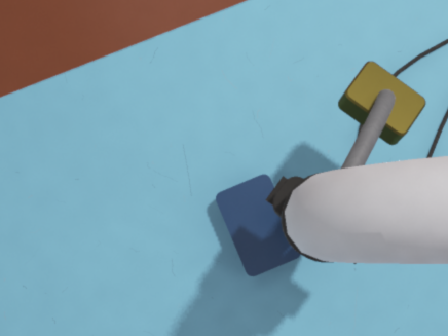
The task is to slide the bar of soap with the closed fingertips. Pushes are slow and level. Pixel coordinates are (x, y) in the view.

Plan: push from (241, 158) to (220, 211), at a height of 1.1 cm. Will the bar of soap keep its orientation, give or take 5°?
No.
